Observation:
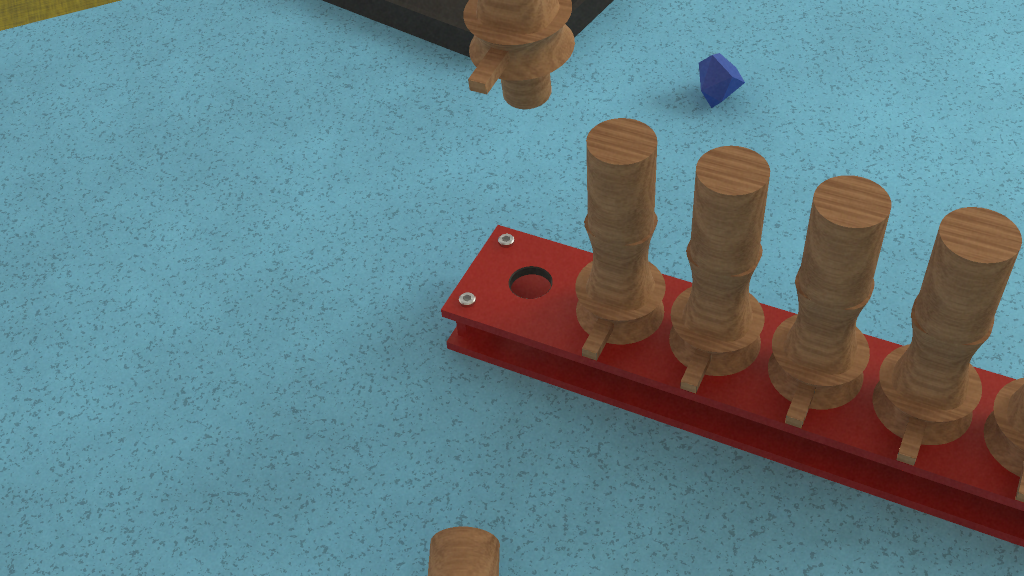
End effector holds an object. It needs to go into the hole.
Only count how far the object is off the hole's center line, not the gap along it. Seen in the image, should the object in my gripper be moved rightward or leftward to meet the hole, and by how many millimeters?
Leftward, 3 mm
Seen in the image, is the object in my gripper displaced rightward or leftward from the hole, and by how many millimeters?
Rightward, 3 mm
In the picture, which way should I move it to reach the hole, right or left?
left
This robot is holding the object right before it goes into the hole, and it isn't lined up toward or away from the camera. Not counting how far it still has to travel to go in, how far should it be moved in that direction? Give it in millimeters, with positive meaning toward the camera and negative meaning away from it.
-2 mm
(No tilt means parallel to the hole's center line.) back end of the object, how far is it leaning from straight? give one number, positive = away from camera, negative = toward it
-2°
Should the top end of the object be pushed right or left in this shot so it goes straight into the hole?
Right.
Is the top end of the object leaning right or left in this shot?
Left.
